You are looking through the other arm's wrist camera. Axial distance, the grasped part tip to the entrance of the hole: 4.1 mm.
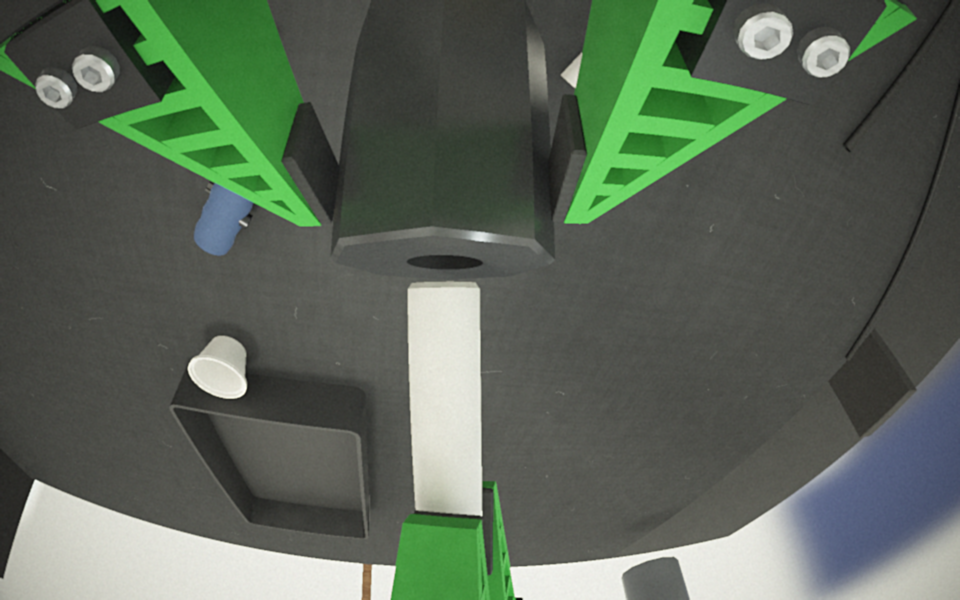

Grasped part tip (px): [443, 283]
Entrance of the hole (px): [444, 262]
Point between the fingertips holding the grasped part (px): [455, 500]
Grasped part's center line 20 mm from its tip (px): [445, 394]
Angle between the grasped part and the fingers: 6.0 deg
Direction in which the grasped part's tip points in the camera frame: [-0.01, -1.00, 0.00]
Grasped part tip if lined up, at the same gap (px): [444, 285]
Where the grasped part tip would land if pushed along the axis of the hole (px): [444, 260]
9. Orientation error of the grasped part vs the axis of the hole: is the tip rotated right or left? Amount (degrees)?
1.5 deg left
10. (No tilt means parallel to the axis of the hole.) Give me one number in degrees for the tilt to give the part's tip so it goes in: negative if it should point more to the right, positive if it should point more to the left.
-1.5°
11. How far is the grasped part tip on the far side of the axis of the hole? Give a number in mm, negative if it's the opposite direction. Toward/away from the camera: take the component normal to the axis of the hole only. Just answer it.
-2.2
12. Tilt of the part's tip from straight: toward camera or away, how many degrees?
Toward, 5.8°
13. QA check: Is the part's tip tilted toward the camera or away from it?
The tip is tilted 5.8° toward the camera.
